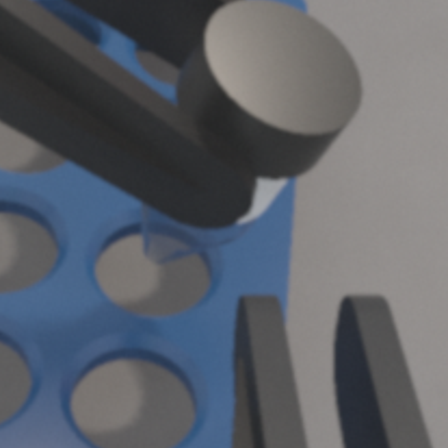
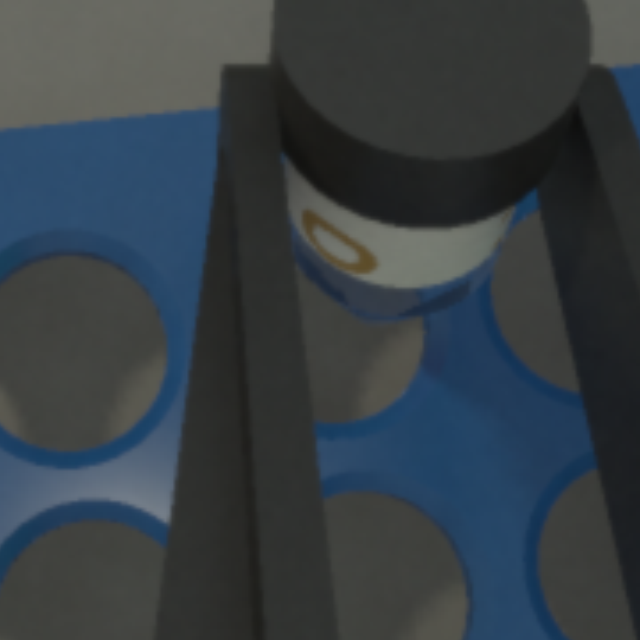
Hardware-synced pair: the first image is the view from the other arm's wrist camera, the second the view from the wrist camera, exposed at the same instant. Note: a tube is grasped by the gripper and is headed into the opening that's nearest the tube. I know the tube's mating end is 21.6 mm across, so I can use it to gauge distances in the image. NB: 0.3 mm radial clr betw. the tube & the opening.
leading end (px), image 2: (373, 302)
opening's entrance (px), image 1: (154, 261)

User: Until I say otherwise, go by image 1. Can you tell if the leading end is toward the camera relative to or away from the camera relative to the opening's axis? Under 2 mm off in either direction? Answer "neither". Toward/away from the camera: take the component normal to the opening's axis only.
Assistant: toward

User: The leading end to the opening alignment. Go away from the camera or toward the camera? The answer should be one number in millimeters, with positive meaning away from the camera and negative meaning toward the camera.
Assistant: 3.6
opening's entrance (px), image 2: (332, 318)
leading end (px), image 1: (156, 251)
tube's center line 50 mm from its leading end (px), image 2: (427, 38)
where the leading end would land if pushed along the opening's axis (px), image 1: (153, 277)
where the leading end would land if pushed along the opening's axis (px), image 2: (364, 313)
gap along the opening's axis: 7.7 mm
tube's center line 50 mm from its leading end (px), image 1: (277, 74)
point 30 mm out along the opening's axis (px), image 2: (367, 272)

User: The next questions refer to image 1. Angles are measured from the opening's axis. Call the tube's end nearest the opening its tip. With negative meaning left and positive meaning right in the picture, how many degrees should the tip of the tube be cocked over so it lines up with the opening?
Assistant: 17°
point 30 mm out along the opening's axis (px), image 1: (168, 154)

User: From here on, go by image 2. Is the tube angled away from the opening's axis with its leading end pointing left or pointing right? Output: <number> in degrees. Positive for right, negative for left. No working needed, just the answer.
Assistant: 1

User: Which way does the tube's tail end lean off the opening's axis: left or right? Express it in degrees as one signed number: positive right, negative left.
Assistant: -1
